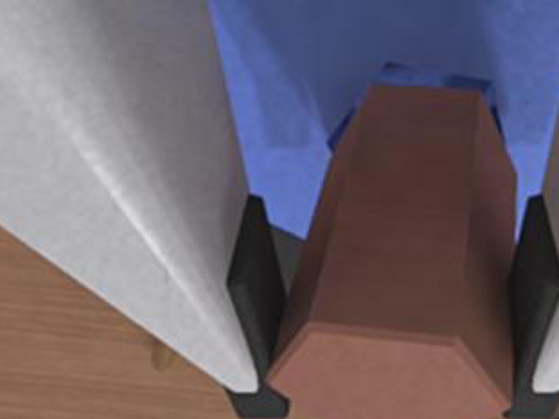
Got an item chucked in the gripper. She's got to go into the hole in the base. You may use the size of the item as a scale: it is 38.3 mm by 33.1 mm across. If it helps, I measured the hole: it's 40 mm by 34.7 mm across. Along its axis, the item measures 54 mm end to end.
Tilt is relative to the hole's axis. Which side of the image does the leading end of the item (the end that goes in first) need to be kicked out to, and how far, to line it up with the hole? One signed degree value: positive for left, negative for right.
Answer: 9°
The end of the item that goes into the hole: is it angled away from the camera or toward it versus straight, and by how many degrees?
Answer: Toward the camera, 6°
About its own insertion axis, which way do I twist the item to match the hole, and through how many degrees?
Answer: Clockwise, through 10 degrees.
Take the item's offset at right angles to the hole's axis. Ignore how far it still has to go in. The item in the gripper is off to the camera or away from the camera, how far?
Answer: To the camera, 1.5 mm.
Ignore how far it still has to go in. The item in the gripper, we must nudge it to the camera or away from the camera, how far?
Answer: Away from the camera, 1.5 mm.
